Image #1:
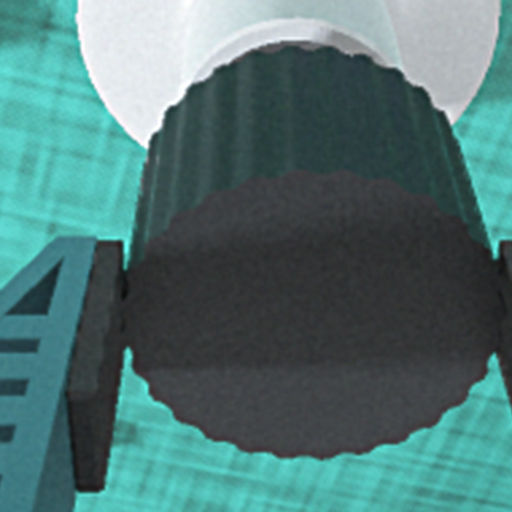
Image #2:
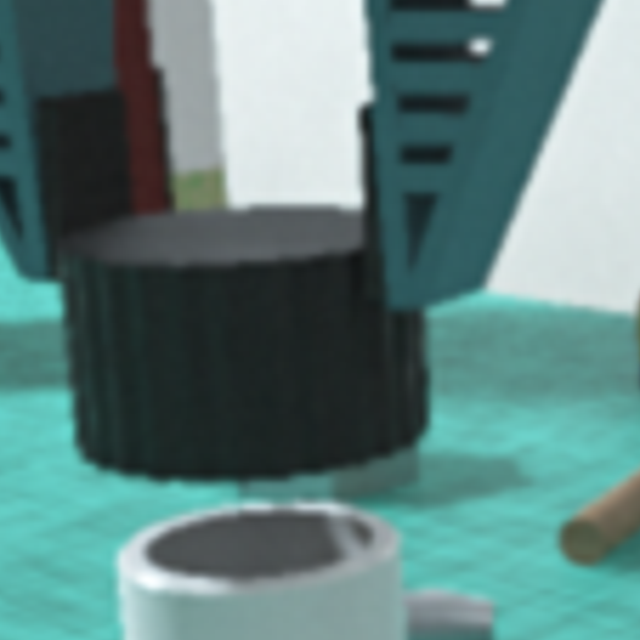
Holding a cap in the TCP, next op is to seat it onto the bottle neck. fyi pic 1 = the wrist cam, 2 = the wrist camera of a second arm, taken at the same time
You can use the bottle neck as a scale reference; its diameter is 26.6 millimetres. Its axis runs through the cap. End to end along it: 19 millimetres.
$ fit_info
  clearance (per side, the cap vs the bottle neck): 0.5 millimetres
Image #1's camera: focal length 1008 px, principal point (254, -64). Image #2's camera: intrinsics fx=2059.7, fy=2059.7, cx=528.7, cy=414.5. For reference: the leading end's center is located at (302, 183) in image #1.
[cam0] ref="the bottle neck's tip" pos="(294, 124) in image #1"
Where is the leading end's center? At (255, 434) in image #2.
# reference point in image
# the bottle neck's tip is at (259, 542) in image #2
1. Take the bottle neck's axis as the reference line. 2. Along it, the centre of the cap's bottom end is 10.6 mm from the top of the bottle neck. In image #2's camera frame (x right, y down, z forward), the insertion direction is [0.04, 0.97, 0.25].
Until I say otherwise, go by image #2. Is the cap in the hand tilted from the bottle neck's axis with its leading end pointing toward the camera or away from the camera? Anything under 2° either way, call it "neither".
neither
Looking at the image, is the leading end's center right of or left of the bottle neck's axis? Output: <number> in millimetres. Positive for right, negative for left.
+0.4
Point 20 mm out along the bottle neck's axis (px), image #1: (302, 247)
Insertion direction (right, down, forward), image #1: [0.00, -0.41, 0.91]
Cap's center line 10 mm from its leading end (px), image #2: (247, 330)
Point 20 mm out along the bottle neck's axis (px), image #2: (243, 335)
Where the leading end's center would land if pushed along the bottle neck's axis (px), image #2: (263, 542)
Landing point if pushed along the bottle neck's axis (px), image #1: (298, 124)
